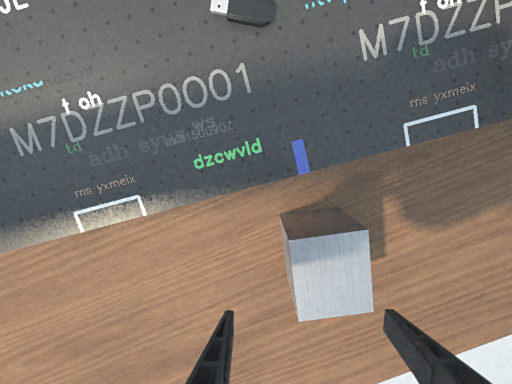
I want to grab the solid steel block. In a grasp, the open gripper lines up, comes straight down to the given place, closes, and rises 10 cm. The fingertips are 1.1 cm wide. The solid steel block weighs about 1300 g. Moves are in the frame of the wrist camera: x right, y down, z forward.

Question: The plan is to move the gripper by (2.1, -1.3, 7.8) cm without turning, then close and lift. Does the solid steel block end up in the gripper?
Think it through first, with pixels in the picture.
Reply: Open fingertips: (269, 253) and (361, 253)
Their height above the table: 2.4 cm
Way in: clear.
The fingers overlap it by 3.5 cm from their tips.
Width at the pads: 5.0 cm
Once gripped, the pads press on it about 5° from head-on.
Weight: about 1300 g
Center of mass: (320, 257), 0.2 cm horizontally from the middle of where it's gripped
The pads can hold that.
Answer: Yes

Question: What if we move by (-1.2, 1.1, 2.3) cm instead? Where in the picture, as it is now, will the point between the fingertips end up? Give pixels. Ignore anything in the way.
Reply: (278, 320)

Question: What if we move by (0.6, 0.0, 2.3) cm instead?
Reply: (311, 300)

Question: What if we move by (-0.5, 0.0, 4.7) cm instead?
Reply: (286, 284)

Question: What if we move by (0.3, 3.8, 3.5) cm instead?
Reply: (302, 355)

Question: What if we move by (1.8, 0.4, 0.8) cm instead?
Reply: (342, 320)

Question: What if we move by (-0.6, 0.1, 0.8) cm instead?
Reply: (294, 313)

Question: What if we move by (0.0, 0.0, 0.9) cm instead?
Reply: (305, 311)

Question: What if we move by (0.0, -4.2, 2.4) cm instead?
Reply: (300, 223)
